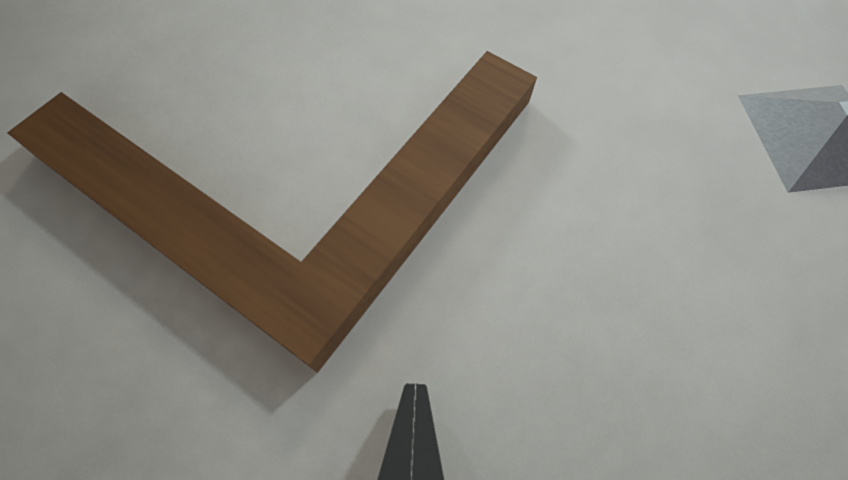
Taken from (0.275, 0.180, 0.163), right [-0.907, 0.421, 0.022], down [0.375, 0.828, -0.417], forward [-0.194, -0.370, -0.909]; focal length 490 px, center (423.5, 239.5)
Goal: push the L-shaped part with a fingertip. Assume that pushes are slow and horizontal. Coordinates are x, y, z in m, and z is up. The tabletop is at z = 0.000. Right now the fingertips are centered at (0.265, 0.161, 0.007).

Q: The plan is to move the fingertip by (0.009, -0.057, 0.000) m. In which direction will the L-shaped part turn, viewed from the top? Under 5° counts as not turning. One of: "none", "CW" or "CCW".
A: none

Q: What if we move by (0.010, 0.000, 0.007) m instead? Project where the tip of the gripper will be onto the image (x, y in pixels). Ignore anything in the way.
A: (384, 399)

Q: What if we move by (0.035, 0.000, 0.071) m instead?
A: (224, 419)
